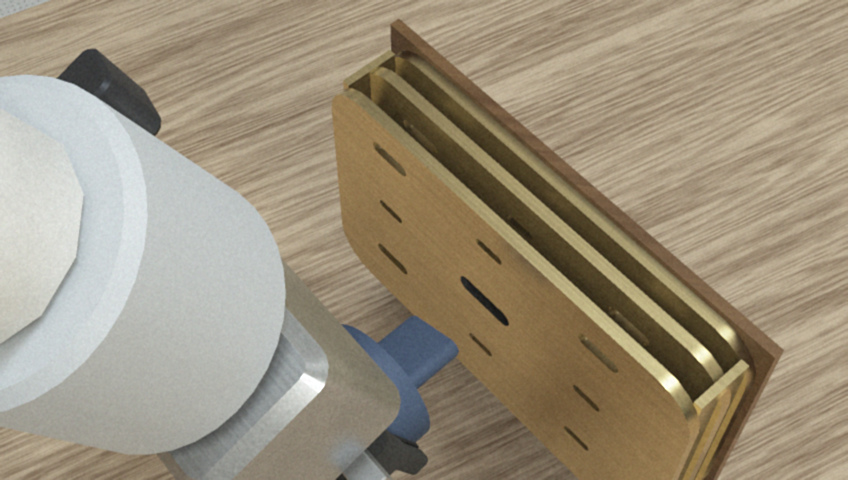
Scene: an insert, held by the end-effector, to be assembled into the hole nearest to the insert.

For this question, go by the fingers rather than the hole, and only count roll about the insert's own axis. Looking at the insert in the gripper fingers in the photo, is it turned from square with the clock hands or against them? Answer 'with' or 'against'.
against
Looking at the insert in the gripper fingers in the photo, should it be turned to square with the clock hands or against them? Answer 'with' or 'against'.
with
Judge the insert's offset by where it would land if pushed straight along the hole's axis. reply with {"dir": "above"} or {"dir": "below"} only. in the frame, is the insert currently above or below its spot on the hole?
{"dir": "above"}
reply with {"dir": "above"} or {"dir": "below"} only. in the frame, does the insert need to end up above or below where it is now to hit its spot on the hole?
{"dir": "below"}
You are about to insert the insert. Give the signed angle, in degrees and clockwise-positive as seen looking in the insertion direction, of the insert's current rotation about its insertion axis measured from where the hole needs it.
-17°
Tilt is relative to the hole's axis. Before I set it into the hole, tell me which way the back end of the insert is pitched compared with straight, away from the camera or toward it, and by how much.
Toward the camera by 3°
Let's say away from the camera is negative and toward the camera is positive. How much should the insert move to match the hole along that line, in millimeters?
-2.3 mm
